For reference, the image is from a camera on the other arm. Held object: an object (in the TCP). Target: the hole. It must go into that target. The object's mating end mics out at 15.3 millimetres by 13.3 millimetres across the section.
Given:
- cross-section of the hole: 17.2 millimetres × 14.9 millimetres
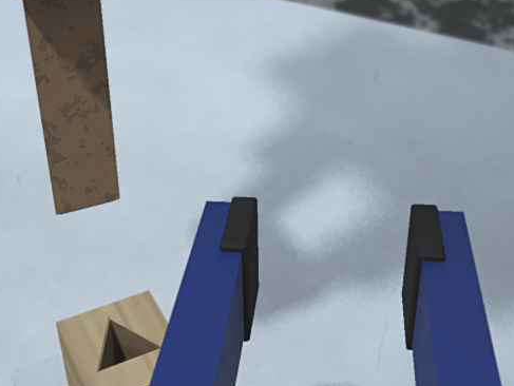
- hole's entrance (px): (123, 344)
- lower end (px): (82, 200)
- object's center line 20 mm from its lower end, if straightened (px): (73, 132)
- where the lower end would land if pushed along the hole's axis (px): (97, 310)
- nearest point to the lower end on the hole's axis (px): (112, 235)

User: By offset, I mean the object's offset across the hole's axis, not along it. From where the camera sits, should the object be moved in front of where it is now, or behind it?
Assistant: in front

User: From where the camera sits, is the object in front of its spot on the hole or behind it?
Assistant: behind

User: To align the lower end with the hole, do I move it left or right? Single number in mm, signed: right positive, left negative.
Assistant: 5.7

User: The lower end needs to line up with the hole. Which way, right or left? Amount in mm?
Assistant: 5.7 mm right

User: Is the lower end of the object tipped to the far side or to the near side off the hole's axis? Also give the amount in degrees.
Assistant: 9 deg to the near side

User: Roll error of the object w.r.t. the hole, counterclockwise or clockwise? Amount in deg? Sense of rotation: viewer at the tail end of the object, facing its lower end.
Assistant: 0 deg

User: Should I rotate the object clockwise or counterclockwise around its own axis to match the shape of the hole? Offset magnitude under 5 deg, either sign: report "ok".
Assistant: ok
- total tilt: 9 deg
